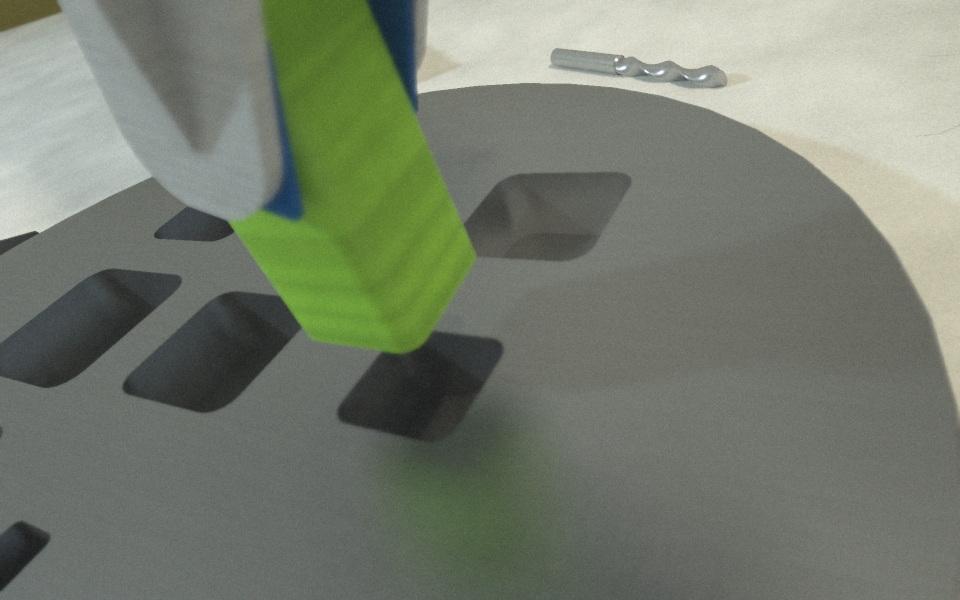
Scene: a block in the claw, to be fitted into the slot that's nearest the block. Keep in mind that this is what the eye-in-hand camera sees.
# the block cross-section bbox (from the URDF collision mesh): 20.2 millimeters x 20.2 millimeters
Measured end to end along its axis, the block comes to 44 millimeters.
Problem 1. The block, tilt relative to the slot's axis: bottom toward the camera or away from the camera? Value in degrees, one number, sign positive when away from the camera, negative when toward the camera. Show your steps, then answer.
If it were straight, the block would be seen about 58° from end-on
It's seen about 54° from end-on
Its top leans 58 - 54 = 4° toward the camera, so its bottom points away from the camera
Answer: 4
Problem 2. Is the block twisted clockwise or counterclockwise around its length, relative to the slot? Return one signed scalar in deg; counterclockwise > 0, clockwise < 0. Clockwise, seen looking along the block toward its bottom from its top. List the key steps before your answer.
Across its bottom, its midline runs from (354, 347) to (425, 245)
Matched to the slot, that would run from (354, 347) to (425, 245)
So it's rolled about 0°
Answer: 0
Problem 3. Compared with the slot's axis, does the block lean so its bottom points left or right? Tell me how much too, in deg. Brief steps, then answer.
Bottom at (392, 293)
30 mm back along its center line: (286, 105)
If it were straight, that would be at (303, 91)
The difference has a component of 20.5 px left
At about 8.8 px/mm, that's 20.5 / 8.8 = 2.3 mm
Its top leans asin(2.3 / 30) = 4° that way, so its bottom points right
Answer: right, 4°
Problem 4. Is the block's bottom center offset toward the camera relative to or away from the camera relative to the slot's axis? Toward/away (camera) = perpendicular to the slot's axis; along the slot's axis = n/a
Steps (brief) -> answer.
Bottom at (392, 293), slot at (420, 379)
Gap along the axis ≈ 14.2 mm
Pushed straight in, it lands at (424, 366)
Its miss has a component of 10.8 px away from the camera
Scale that way ≈ 4.19 px/mm
Offset = 10.8 / 4.19 = 2.6 mm
Answer: away
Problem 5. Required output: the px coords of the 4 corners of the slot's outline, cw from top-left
(401, 326), (512, 340), (445, 446), (327, 419)
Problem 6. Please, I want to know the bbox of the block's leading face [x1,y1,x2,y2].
[299, 242, 483, 356]
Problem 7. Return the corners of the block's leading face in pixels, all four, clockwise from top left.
(372, 242), (483, 248), (416, 356), (299, 338)
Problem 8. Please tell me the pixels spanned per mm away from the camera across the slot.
4.3
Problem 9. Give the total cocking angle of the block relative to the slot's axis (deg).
6°
